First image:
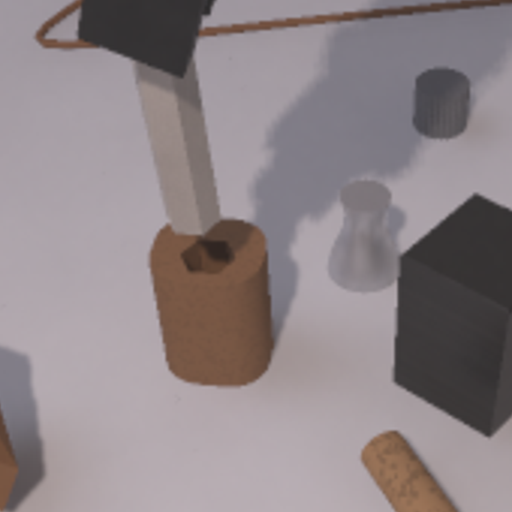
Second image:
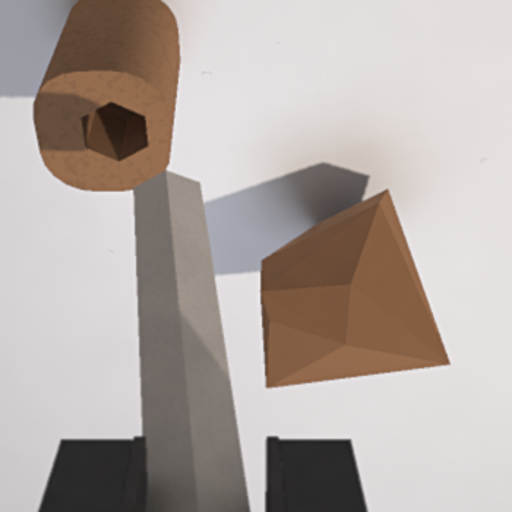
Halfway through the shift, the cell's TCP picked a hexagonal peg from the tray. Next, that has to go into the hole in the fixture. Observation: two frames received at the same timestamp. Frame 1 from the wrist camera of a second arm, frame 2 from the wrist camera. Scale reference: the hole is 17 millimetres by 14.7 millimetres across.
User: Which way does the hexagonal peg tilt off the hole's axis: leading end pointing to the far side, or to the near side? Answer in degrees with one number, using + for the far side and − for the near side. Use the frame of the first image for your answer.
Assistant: 6.9
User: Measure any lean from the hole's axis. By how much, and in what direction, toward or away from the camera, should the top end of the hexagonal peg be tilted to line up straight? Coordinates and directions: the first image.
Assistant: 6.9° away from the camera
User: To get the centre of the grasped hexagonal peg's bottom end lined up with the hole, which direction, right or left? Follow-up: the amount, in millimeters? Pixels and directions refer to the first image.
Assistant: 2.7 mm right
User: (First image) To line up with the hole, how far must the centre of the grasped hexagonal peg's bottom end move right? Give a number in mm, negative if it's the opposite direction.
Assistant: 2.7
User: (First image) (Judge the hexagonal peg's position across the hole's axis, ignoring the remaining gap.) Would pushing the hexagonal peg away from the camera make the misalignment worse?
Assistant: No
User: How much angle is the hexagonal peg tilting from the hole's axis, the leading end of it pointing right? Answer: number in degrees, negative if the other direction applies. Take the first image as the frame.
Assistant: 2.7
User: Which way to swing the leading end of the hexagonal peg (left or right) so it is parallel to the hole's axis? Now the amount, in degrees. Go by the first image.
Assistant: 2.7° left
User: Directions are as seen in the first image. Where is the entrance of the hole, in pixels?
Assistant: (208, 256)
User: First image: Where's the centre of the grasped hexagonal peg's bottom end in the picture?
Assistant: (193, 216)
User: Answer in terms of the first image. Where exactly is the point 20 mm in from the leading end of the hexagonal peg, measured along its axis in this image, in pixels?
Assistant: (182, 159)
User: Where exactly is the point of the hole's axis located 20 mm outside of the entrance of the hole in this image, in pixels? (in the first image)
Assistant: (201, 201)
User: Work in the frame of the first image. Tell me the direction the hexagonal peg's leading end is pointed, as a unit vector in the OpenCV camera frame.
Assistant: [0.01, 0.52, 0.86]
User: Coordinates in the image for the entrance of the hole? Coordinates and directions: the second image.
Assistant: (115, 132)
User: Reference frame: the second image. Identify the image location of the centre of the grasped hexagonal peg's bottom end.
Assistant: (167, 199)
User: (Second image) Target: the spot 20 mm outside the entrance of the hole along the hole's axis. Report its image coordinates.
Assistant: (103, 187)
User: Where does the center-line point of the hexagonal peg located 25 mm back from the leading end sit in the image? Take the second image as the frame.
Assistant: (176, 294)
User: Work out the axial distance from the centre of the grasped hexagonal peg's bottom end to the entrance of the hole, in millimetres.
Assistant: 25.7
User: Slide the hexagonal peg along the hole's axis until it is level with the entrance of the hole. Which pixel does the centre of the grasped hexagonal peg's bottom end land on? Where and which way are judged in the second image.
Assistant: (175, 126)
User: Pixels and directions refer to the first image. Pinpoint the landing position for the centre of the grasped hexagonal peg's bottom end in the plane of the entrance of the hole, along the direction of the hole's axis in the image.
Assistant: (203, 288)
